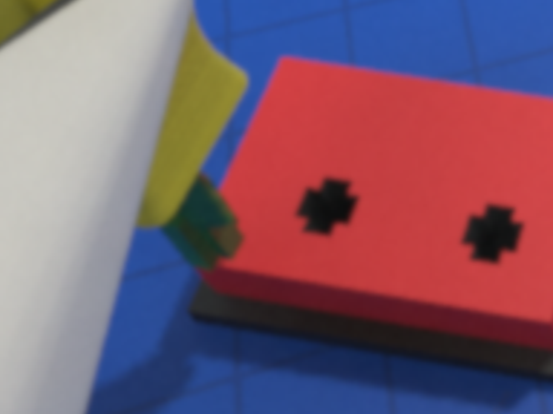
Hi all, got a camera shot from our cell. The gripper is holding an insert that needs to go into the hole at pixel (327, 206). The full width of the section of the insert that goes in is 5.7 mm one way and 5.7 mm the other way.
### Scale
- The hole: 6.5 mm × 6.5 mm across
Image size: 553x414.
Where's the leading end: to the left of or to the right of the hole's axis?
Left
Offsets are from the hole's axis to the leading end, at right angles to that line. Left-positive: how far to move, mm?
-9.2 mm
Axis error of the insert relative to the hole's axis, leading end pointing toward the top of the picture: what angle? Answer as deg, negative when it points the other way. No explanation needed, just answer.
-1
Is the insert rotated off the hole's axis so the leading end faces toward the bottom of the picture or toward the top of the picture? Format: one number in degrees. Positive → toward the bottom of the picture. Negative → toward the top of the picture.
1
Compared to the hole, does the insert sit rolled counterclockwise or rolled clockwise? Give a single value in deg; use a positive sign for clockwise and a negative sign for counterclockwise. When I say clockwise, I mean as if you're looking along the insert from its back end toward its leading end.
4
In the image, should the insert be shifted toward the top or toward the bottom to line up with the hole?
Toward the top
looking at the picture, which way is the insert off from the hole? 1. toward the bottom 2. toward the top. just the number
1
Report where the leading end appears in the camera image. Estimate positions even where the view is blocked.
(215, 243)
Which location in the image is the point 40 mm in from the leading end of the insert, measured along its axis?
(81, 66)
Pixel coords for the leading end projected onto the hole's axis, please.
(315, 187)
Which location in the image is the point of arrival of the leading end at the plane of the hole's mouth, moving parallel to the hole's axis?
(231, 261)
